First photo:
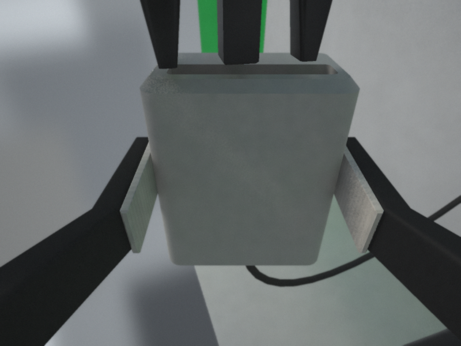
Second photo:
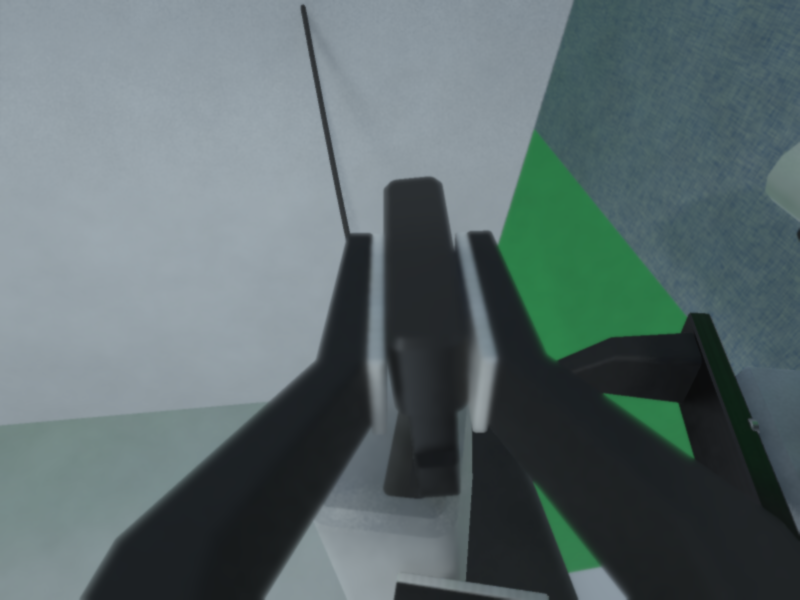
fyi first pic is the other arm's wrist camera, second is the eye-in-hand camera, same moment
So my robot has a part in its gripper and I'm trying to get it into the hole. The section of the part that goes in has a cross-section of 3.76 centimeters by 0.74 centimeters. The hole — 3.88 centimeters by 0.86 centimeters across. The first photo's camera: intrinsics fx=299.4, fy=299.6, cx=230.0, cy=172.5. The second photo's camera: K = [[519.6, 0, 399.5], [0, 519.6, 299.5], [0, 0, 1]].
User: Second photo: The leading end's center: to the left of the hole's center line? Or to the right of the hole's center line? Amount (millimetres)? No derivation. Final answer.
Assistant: 2.9 mm right
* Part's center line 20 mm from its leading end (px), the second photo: [427, 349]
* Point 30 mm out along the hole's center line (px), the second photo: [406, 305]
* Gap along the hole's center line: 2.9 mm
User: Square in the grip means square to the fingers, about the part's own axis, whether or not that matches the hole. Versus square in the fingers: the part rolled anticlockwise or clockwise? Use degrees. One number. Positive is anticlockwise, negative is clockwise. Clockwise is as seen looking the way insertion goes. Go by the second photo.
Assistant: 0
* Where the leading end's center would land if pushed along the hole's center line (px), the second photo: [434, 426]
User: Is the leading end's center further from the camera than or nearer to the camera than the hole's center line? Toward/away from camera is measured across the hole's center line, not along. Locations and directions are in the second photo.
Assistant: Nearer
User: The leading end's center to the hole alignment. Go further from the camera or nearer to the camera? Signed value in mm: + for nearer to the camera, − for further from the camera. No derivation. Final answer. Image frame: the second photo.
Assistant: -4.0
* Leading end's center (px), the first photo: [237, 60]
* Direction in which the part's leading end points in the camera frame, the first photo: [0.00, 0.82, 0.57]
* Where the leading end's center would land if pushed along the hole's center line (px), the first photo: [237, 73]
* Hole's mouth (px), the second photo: [418, 411]
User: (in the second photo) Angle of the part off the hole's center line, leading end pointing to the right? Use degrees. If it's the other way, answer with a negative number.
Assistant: 0
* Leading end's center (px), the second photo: [433, 417]
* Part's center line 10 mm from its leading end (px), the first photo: [238, 8]
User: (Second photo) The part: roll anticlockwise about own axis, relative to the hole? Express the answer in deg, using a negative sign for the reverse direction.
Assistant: 11
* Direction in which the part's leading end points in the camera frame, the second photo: [0.10, 0.75, 0.65]
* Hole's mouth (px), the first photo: [251, 69]
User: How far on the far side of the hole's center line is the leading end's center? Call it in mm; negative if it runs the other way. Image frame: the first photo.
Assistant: -3.8
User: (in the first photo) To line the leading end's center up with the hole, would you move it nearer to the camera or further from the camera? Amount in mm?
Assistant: 3.8 mm further
